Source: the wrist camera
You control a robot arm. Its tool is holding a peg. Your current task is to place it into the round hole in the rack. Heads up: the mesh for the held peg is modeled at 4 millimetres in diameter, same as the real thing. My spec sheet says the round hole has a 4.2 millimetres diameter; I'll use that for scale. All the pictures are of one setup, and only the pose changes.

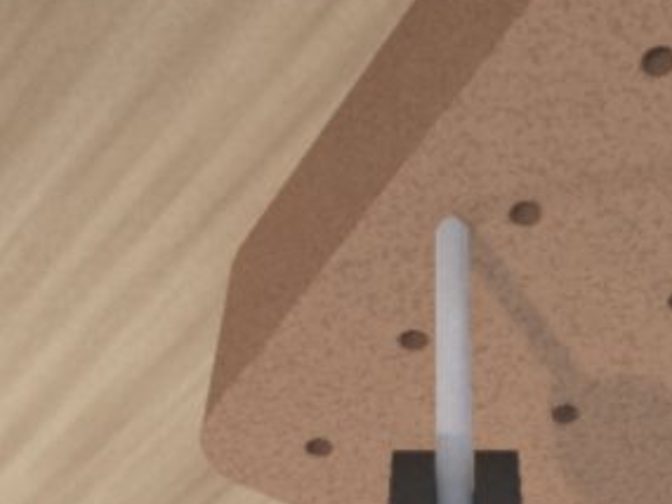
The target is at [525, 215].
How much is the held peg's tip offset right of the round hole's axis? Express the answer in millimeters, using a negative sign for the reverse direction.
-9.8
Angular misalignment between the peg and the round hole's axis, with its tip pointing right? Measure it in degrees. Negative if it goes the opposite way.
0
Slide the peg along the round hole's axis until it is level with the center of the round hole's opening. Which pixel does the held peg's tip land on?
[451, 216]
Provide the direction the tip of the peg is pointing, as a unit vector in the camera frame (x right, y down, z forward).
[-0.01, -0.70, 0.71]

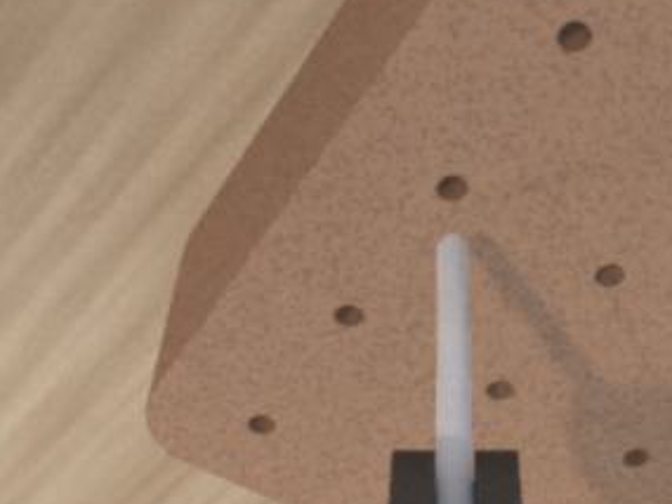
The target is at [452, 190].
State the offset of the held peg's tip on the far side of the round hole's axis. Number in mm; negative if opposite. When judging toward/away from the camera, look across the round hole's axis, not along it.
2.4
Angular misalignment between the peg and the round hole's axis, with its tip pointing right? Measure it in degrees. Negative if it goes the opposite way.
0
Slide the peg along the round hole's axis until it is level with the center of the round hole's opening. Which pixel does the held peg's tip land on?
[452, 205]
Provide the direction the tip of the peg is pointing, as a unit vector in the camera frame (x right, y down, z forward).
[-0.01, -0.65, 0.76]

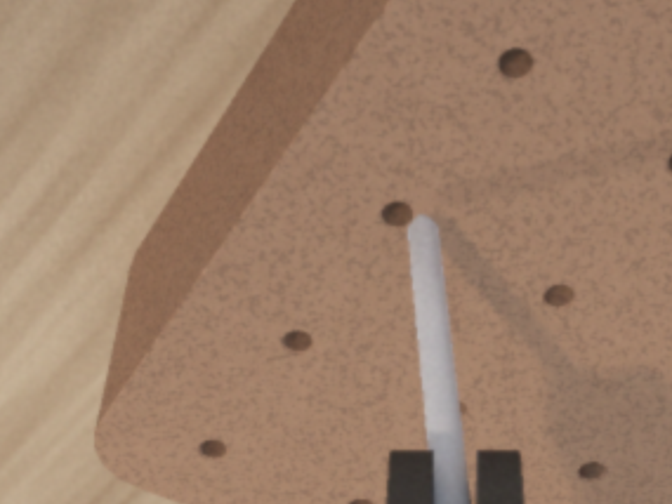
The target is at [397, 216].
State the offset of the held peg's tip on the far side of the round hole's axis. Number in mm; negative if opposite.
-2.3
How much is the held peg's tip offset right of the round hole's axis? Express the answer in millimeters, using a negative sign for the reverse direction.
3.3
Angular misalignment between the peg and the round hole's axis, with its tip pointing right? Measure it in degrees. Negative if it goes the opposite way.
-3
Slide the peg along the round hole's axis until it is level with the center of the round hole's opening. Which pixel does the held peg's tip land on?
[421, 202]
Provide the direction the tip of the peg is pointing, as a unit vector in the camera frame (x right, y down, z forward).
[-0.08, -0.70, 0.71]

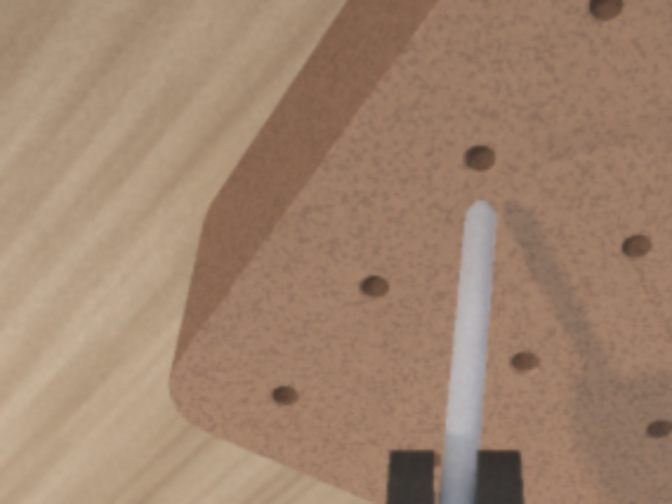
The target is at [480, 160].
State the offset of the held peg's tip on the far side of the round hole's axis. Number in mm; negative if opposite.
0.1
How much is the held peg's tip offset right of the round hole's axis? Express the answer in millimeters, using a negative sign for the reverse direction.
0.1
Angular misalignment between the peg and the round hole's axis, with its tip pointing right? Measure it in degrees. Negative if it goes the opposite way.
4
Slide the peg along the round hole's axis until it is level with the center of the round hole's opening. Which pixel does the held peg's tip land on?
[480, 160]
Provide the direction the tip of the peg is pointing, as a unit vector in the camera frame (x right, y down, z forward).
[0.07, -0.74, 0.67]

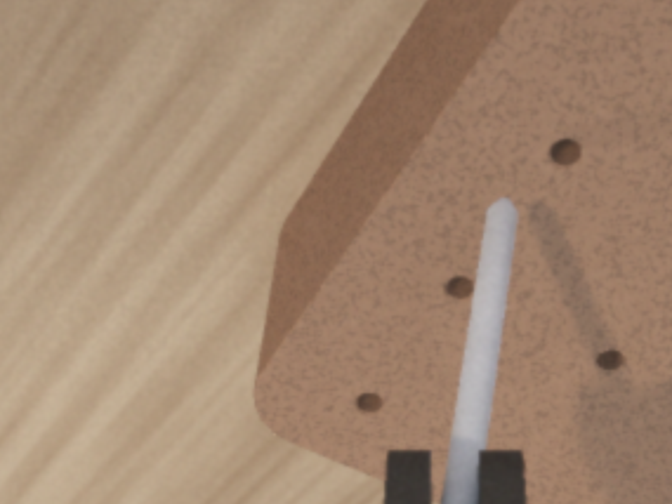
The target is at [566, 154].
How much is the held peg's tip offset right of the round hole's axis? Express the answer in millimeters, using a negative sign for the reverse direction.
-8.7
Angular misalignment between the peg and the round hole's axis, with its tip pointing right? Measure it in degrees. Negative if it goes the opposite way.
8
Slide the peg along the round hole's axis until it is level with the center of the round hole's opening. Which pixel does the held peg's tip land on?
[502, 157]
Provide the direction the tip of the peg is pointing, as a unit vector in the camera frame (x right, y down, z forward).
[0.12, -0.74, 0.66]

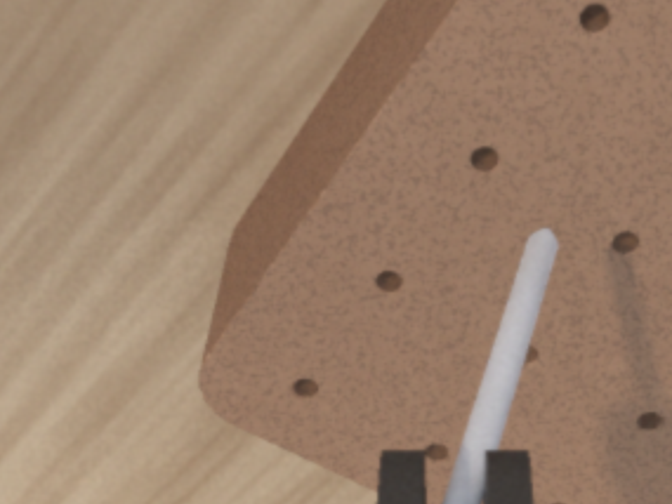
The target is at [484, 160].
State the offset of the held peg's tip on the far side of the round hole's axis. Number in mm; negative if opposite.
-5.8
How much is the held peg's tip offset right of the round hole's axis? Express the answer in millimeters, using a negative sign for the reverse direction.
8.0
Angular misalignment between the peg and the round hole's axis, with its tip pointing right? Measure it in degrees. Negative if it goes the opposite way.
14
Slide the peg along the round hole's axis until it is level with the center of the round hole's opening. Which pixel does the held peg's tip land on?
[535, 123]
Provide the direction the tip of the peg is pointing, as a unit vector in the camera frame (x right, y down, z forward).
[0.23, -0.66, 0.71]

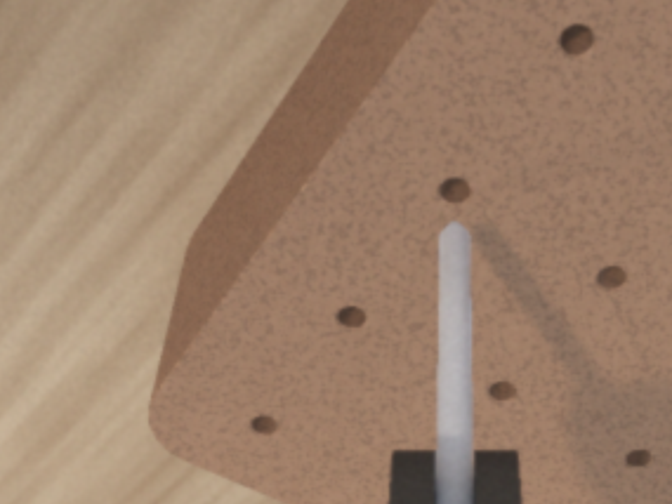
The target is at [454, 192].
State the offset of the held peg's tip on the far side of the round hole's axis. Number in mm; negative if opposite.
0.0
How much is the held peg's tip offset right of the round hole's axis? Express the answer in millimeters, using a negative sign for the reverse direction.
0.0
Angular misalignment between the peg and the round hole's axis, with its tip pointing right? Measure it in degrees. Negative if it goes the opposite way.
0
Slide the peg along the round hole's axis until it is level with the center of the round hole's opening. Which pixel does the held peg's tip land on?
[454, 192]
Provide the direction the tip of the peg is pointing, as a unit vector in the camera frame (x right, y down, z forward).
[0.00, -0.68, 0.73]

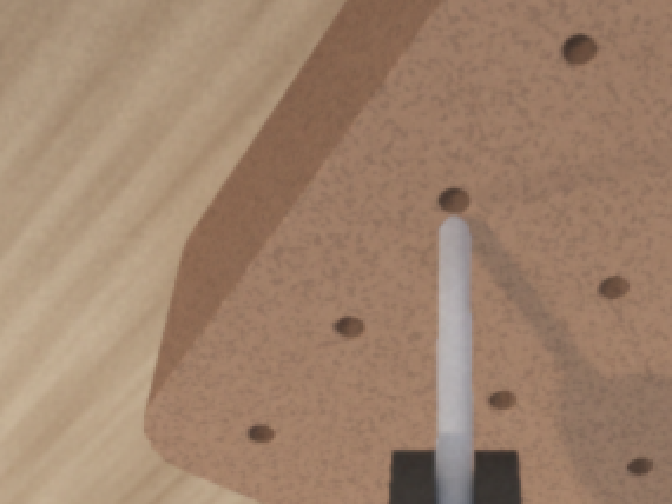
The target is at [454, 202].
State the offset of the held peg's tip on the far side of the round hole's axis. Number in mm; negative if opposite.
0.0
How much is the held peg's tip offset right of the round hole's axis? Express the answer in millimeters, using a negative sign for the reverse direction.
0.0
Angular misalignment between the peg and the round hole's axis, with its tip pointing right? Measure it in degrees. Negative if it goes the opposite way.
0
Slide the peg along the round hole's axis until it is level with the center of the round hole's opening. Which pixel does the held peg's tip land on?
[454, 202]
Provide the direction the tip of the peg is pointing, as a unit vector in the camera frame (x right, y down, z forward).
[0.00, -0.70, 0.71]
